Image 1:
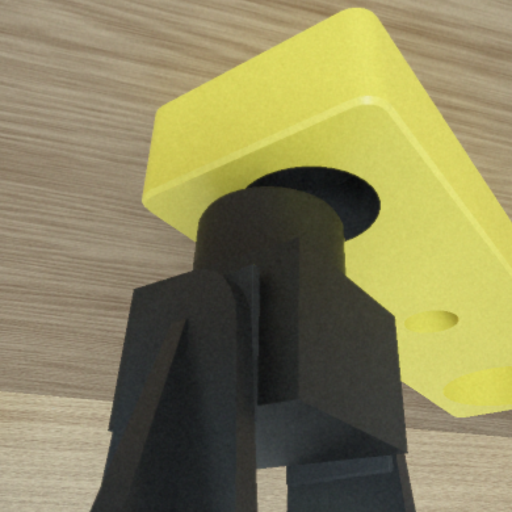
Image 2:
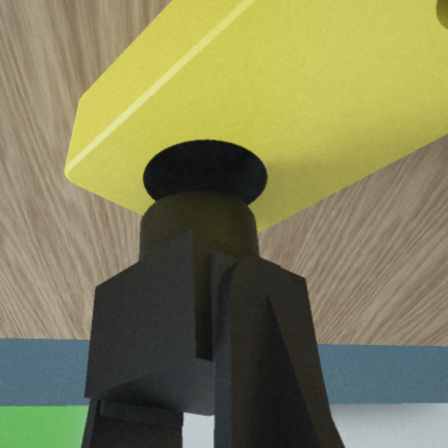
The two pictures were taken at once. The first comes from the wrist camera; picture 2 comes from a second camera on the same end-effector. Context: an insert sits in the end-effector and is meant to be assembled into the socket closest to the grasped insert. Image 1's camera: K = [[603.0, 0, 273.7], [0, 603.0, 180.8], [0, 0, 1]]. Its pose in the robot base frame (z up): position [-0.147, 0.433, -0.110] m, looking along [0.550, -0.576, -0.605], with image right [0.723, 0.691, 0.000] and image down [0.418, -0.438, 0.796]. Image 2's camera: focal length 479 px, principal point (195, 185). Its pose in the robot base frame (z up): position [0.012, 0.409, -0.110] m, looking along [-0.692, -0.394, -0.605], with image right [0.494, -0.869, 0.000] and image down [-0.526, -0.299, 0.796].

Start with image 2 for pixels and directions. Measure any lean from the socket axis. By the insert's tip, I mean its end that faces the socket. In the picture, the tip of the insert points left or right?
left
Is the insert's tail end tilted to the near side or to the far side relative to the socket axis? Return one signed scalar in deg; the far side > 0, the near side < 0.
1.4
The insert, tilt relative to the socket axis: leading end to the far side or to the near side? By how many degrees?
Near side, 1.4°
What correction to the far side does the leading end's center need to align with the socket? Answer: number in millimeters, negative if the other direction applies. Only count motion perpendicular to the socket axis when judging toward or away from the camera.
-8.5
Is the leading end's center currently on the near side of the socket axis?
No
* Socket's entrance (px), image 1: (307, 211)
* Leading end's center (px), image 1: (270, 226)
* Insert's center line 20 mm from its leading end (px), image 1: (267, 319)
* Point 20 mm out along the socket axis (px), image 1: (311, 296)
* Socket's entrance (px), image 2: (205, 181)
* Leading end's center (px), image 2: (197, 221)
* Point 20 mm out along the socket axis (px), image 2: (206, 252)
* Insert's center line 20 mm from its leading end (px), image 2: (200, 295)
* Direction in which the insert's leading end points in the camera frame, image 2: [-0.03, -0.81, 0.59]
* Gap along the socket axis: 6.3 mm
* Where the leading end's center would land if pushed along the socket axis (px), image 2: (197, 201)
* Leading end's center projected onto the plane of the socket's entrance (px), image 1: (271, 201)
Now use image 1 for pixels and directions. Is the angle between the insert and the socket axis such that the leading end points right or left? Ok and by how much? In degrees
Right, 1.7°
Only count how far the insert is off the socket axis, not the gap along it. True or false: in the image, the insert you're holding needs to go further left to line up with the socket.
False
